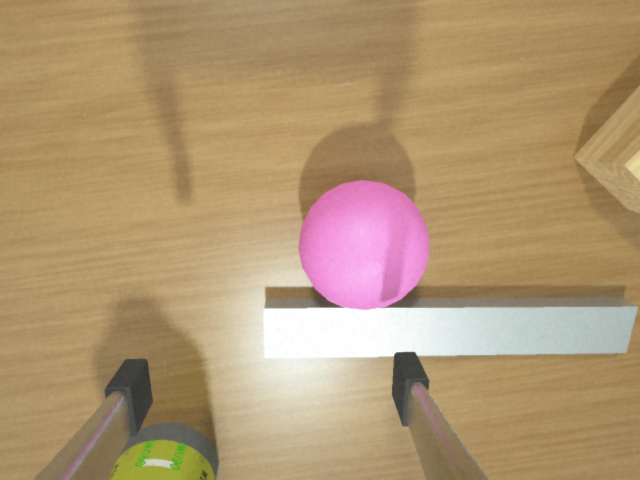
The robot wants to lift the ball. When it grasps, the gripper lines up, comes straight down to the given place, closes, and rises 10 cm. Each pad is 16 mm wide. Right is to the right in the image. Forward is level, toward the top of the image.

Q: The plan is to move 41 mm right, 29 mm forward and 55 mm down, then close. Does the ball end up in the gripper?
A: Yes.
